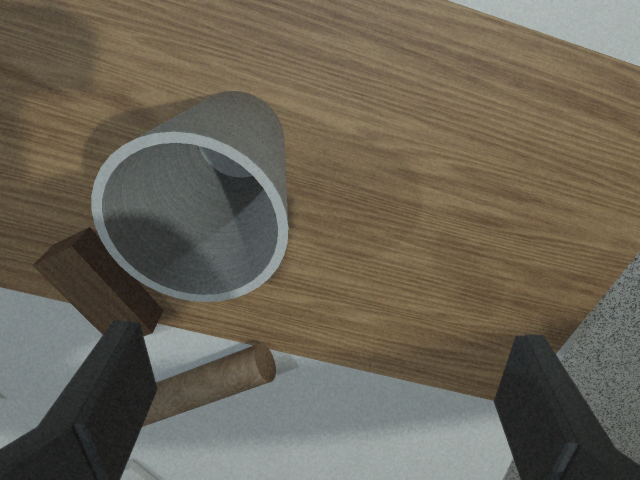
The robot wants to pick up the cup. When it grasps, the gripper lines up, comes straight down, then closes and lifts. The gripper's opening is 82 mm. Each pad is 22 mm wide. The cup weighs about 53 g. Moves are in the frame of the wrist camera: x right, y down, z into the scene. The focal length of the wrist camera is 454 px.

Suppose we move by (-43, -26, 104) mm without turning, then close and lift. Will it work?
No.
